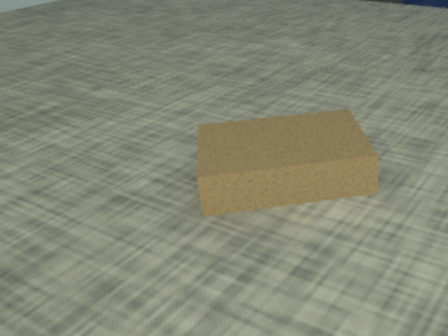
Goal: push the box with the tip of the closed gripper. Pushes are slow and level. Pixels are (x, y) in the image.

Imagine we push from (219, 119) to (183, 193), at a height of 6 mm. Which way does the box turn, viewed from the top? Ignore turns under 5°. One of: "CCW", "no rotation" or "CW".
CCW
